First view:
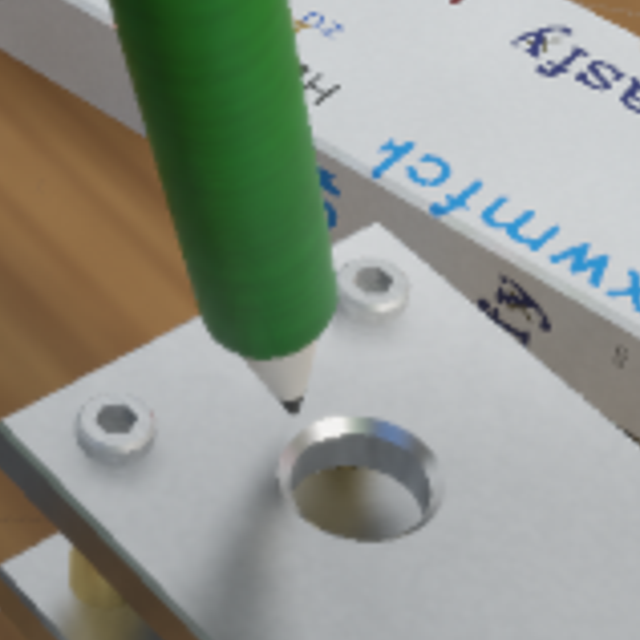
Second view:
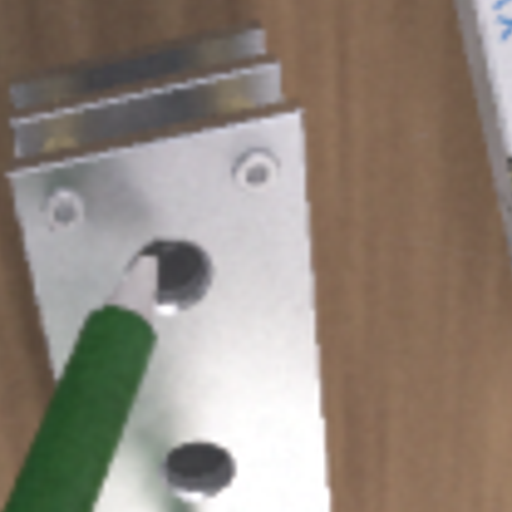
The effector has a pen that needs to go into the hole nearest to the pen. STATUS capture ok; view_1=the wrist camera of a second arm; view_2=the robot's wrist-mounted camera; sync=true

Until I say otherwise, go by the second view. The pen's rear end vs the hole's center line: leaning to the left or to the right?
Left
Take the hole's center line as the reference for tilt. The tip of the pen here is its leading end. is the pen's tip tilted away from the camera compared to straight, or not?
no
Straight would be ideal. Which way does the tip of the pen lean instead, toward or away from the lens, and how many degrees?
Toward the lens, 7°
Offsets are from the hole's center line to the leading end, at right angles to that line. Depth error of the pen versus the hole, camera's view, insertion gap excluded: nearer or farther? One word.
nearer
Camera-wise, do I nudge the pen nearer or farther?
farther
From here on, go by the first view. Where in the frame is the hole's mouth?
(361, 478)
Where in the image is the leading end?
(293, 409)
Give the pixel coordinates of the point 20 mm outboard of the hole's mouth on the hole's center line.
(405, 243)
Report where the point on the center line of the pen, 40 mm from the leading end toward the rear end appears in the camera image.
(215, 70)
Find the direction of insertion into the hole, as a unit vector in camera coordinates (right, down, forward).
[-0.02, 0.64, 0.77]
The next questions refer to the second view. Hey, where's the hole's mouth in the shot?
(168, 276)
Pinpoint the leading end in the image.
(156, 241)
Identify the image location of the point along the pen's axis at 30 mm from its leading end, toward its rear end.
(81, 428)
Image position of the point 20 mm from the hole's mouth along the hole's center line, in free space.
(188, 372)
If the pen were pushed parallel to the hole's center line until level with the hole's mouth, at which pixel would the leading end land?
(155, 234)
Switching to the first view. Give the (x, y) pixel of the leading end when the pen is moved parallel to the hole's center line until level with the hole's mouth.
(291, 425)
